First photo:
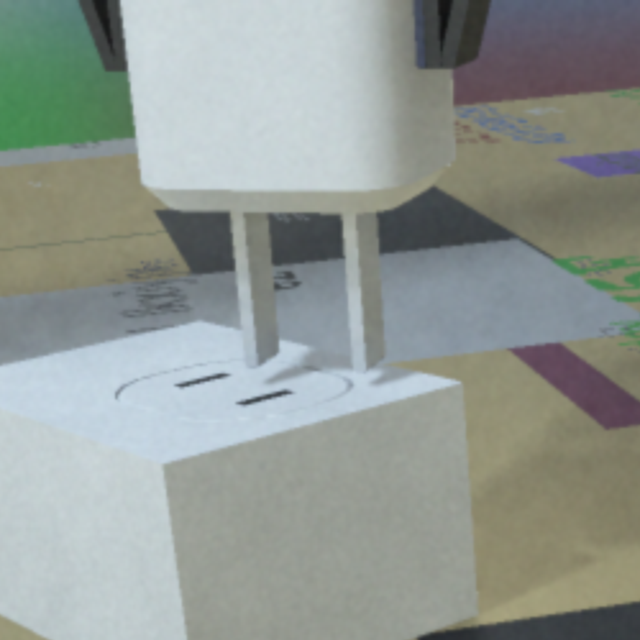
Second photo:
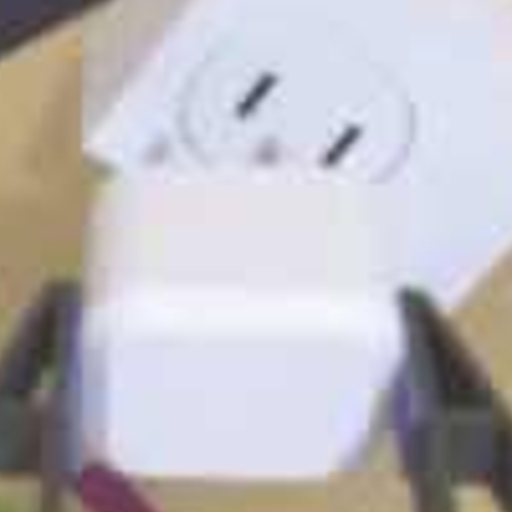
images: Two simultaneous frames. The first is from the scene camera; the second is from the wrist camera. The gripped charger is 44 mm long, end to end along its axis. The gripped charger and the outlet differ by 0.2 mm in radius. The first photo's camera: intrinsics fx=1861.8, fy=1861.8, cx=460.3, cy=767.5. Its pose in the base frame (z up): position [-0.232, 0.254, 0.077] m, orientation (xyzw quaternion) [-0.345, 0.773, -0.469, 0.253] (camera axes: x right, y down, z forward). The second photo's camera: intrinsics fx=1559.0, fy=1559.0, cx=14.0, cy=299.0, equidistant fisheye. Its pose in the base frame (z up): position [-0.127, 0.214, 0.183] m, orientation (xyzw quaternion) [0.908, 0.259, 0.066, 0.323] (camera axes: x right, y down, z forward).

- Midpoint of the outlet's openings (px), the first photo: (233, 388)
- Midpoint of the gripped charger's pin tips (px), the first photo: (315, 364)
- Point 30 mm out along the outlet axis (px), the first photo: (198, 103)
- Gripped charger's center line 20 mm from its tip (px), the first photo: (301, 177)
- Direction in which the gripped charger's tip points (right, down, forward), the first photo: [0.04, 0.89, 0.45]
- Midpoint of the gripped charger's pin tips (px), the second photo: (225, 156)
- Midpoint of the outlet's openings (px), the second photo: (298, 121)
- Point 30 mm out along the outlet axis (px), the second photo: (328, 277)
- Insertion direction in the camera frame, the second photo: [0.05, -0.62, 0.78]
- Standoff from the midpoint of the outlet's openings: 1.9 mm
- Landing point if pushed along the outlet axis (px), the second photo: (224, 147)
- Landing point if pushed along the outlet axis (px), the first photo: (317, 381)
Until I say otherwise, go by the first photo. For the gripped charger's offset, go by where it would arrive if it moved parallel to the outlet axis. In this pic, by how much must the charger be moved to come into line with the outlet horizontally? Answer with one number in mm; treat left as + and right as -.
+9.4 mm
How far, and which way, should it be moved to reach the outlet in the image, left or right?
9.4 mm left
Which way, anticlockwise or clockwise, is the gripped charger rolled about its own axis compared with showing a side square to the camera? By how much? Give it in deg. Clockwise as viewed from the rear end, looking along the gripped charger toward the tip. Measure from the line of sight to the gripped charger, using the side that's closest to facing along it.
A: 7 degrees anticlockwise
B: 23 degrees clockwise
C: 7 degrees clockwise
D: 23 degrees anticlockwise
B
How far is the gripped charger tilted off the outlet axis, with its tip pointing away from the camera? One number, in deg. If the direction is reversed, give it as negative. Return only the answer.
1
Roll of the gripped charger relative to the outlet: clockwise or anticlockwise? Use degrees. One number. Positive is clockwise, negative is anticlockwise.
-33
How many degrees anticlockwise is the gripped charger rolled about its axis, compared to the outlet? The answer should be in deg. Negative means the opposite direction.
33
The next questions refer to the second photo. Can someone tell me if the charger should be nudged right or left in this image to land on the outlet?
It should be nudged right.
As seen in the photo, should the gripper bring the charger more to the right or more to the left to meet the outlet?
It should bring it more to the right.
